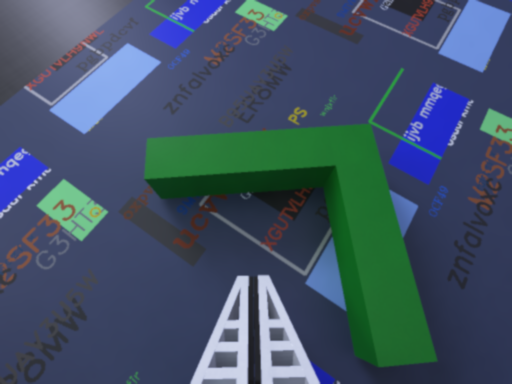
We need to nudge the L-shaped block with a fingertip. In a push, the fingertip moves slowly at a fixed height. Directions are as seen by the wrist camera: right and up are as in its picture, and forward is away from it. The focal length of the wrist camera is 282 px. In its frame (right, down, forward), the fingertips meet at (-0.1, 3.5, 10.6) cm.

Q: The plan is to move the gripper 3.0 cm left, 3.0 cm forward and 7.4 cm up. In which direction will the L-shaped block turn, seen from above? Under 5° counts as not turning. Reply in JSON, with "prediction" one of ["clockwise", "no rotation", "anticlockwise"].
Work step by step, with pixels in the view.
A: The push goes from (253, 286) to (190, 110).
In the view, it goes mostly up.
The center of mass is at (303, 199).
The push's line passes left of the center of mass.
Pushing up, left of the center of mass, turns it clockwise.
Answer: {"prediction": "clockwise"}

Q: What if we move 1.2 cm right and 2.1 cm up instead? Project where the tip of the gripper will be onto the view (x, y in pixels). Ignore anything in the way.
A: (285, 230)
